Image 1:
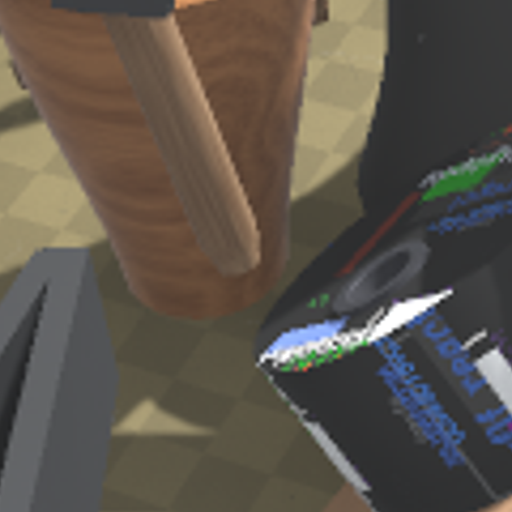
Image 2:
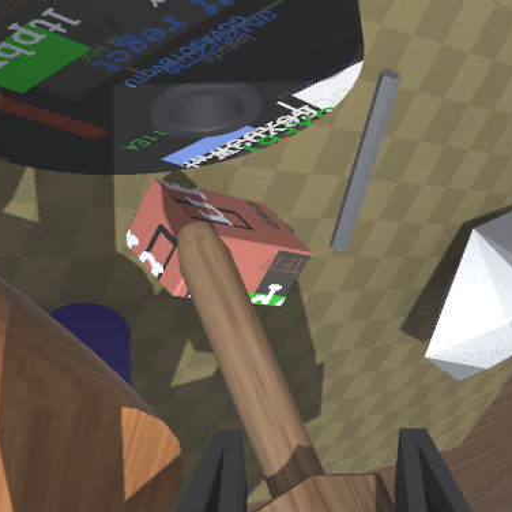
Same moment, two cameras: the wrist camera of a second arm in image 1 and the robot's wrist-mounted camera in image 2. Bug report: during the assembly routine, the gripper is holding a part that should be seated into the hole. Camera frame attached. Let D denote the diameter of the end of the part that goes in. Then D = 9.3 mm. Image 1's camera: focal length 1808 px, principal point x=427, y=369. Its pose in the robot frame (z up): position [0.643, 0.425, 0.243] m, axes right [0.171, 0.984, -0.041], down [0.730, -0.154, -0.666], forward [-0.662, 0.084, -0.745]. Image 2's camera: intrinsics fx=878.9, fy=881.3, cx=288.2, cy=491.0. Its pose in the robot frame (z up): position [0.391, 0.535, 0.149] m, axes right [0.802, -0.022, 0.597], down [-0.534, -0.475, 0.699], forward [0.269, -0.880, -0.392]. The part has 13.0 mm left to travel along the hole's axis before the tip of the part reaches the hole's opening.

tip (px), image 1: x=240, y=263
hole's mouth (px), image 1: x=378, y=275
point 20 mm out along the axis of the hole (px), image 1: x=301, y=172
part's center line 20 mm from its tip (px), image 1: x=194, y=153
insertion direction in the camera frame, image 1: [0.57, 0.75, 0.33]
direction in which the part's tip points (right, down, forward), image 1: [0.28, 0.78, 0.56]
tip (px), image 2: x=193, y=233
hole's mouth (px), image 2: x=206, y=114
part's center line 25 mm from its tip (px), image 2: x=245, y=357
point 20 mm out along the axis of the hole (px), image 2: x=223, y=242
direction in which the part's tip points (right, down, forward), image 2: [-0.37, -0.89, 0.26]
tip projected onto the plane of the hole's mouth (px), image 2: x=184, y=159
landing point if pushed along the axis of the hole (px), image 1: x=290, y=328
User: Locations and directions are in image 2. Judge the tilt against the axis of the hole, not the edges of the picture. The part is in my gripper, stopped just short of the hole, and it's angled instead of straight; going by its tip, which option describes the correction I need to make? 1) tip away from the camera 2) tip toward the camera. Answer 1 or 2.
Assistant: 2
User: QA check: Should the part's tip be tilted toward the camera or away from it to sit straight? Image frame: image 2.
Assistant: The tip should be tilted 16° toward the camera.
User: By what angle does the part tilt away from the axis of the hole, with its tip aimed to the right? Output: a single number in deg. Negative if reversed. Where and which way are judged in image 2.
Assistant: -13
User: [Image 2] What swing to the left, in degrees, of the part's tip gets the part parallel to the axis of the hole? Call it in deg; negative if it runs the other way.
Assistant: -13
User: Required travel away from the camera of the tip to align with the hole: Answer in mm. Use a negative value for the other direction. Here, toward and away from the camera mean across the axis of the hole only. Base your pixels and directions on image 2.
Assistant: -16
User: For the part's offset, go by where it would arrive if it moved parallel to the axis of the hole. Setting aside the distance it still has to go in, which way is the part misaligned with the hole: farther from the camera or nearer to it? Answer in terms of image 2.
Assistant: Farther
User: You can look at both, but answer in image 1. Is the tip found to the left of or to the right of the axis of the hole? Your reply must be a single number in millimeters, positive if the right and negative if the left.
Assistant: -16
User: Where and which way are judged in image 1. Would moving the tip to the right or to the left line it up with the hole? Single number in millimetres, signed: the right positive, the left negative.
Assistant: 16
